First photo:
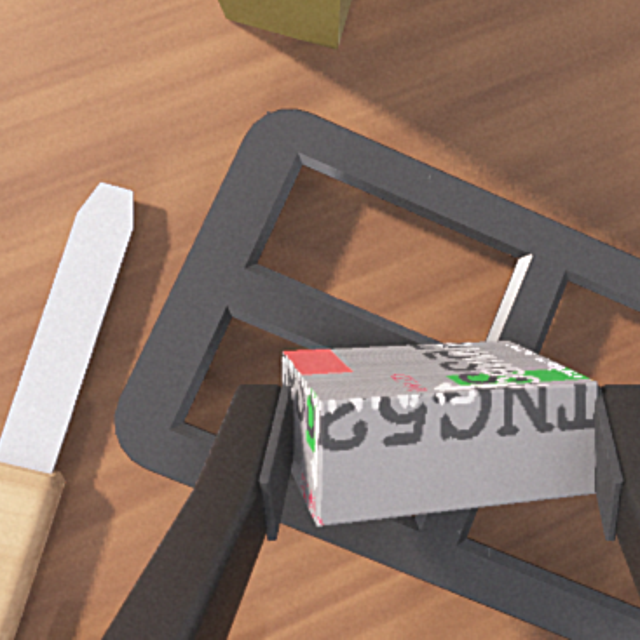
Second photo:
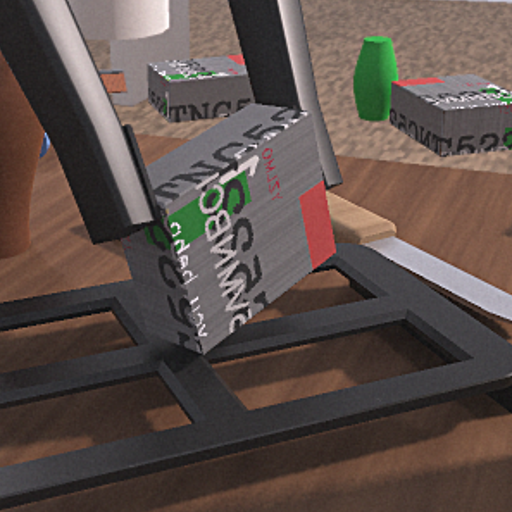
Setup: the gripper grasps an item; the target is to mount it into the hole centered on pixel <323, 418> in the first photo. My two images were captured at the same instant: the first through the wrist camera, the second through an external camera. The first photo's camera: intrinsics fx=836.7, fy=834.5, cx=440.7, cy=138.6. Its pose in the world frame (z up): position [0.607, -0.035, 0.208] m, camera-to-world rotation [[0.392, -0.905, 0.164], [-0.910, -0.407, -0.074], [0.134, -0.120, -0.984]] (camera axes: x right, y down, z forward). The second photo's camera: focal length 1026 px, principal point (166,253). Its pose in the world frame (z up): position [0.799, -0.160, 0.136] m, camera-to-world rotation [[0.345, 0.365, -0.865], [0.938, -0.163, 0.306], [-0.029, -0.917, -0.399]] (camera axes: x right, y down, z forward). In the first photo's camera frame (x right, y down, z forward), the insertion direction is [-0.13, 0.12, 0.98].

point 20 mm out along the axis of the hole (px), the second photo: (267,224)
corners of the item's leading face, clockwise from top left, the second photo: (150,333), (279,239), (334,254), (204,354)
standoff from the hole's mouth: 8.0 mm
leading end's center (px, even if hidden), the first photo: (399,391)
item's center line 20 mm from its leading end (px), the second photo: (228,224)
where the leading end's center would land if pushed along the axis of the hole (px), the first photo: (396,385)
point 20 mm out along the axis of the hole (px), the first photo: (323,439)
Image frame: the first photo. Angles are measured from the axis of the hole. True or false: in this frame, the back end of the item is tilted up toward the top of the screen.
False
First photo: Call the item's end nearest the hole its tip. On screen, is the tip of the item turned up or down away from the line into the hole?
up
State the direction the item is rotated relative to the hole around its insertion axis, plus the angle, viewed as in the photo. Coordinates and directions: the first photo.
counterclockwise, 23.1°
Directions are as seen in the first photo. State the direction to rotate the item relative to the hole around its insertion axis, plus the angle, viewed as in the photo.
clockwise, 23.1°
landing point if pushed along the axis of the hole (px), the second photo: (244,320)
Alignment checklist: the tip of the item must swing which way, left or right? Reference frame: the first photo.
right
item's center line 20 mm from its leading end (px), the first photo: (428,417)
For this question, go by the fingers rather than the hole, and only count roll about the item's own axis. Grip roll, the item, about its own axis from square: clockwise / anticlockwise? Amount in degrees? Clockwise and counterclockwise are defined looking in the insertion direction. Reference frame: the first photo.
1.3° clockwise
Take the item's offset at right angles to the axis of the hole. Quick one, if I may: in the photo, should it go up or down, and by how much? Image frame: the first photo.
Down, 6.7 mm
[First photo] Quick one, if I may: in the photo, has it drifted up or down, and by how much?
Up, 6.7 mm
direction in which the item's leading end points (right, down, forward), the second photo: [0.23, 0.86, 0.46]
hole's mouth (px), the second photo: (266,293)
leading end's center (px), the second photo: (244,292)
